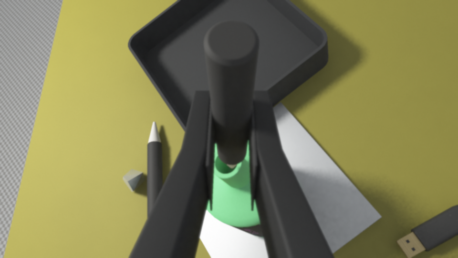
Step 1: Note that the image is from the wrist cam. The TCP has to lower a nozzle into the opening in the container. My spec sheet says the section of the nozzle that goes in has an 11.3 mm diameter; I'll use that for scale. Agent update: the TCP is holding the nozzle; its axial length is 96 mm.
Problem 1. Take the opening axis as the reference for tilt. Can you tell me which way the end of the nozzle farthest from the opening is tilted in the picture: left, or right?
Right

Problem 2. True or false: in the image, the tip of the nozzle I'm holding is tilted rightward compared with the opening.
False

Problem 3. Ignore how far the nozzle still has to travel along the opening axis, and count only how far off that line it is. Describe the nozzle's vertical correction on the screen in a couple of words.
Move it up

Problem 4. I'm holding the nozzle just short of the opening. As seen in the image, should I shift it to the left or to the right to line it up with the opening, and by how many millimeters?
To the left, 4 mm

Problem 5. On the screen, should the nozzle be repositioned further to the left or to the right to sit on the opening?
It should be repositioned further to the left.
